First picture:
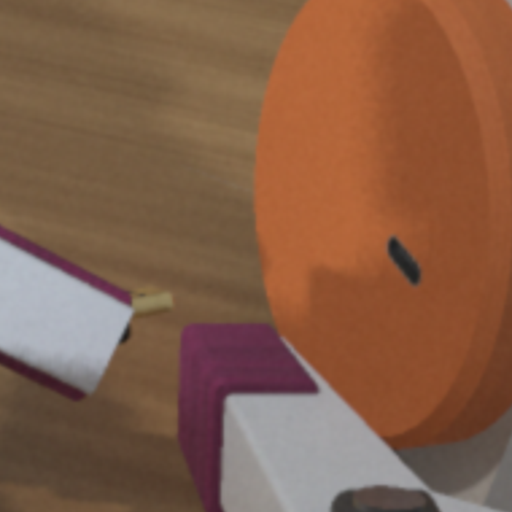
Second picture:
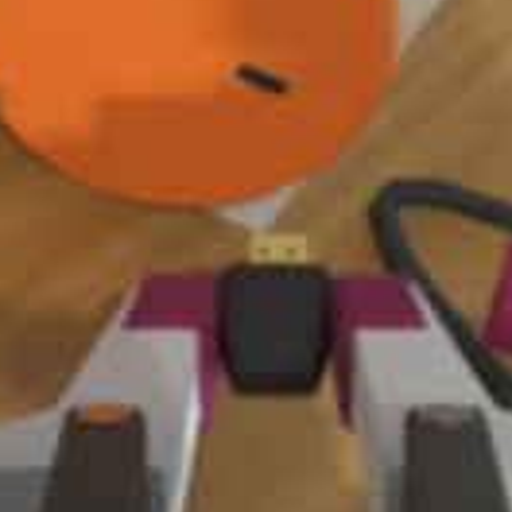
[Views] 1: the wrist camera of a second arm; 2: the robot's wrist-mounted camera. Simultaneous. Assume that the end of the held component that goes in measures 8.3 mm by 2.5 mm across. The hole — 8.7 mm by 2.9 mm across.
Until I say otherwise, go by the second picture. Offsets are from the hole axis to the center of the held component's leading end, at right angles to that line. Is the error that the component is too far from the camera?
Yes
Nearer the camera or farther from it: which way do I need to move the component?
Nearer the camera.
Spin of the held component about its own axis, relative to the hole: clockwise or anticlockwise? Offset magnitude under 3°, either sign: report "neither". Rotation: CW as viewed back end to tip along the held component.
Anticlockwise
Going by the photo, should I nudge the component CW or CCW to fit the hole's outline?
Nudge it 30° CW.
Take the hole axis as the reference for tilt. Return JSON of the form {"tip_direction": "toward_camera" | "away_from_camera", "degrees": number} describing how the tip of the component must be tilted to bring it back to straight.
{"tip_direction": "away_from_camera", "degrees": 6}
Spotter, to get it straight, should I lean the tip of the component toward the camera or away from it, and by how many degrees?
Away from the camera, 6°
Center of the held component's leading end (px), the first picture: [162, 298]
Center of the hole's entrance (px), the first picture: [404, 260]
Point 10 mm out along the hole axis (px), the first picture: [335, 266]
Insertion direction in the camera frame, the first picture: [0.96, -0.09, 0.26]
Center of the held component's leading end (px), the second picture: [275, 238]
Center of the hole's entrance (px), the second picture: [262, 80]
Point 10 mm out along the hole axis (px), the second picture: [262, 118]
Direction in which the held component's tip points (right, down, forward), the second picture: [0.00, -0.78, 0.63]
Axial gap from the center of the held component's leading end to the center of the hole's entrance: 0.0349 m
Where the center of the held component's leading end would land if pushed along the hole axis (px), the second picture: [275, 90]
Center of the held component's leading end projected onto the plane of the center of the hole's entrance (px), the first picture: [412, 276]
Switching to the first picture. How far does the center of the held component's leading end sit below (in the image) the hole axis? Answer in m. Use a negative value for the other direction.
0.0022
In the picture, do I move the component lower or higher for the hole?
Move it higher in the picture.
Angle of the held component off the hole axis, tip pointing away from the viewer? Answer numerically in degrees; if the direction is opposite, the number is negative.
-1
